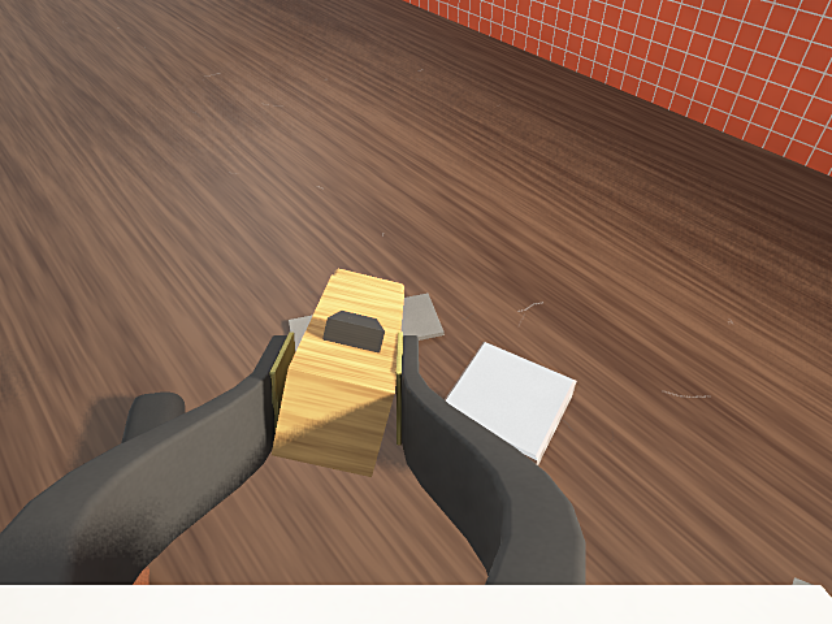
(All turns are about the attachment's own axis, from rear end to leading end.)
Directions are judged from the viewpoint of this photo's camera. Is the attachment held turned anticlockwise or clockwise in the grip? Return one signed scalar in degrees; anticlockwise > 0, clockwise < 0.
-14

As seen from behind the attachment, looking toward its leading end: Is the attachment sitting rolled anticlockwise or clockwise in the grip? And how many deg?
14° clockwise
